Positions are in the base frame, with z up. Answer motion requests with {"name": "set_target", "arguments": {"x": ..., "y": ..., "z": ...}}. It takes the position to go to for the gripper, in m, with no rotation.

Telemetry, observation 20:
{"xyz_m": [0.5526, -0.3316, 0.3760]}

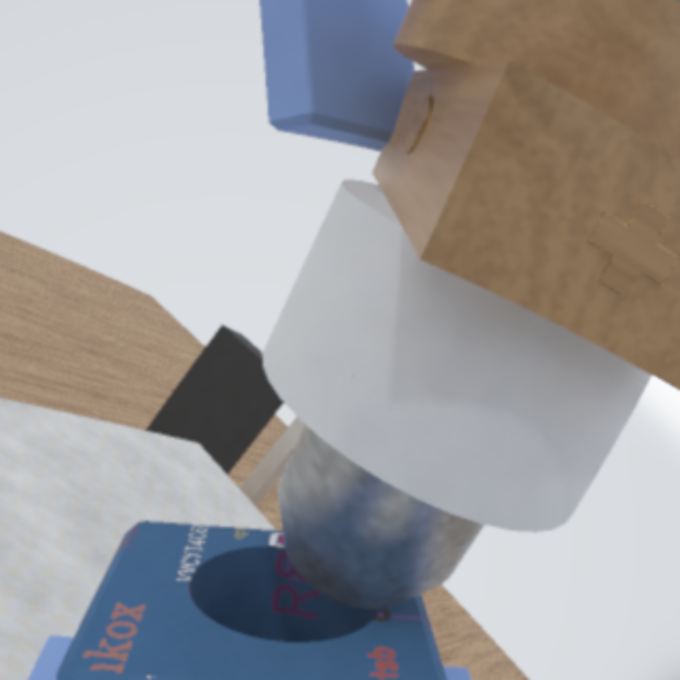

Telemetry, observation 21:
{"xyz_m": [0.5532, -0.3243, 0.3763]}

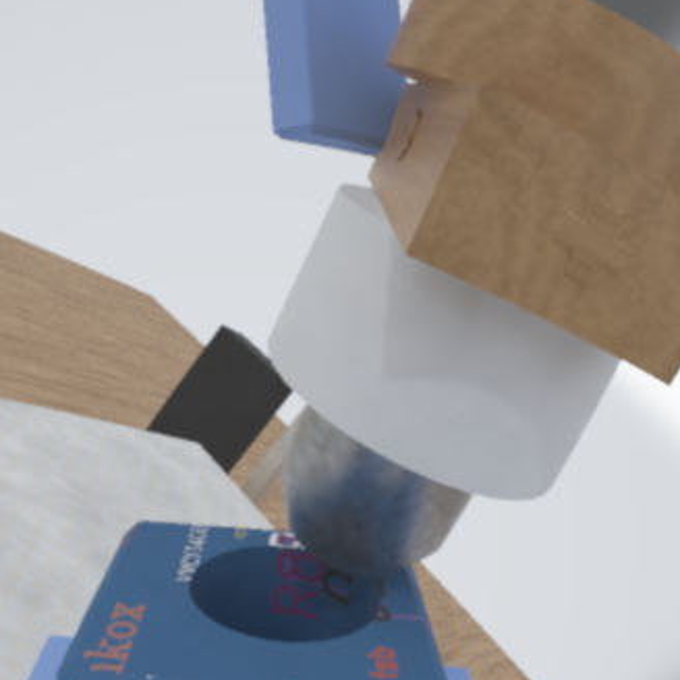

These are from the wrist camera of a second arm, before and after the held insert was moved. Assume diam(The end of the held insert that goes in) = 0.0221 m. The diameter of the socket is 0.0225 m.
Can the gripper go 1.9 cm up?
{"name": "set_target", "arguments": {"x": 0.5532, "y": -0.3243, "z": 0.3953}}
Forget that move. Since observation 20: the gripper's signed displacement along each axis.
[0.0006, 0.0073, 0.0003]
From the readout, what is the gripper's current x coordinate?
0.5532
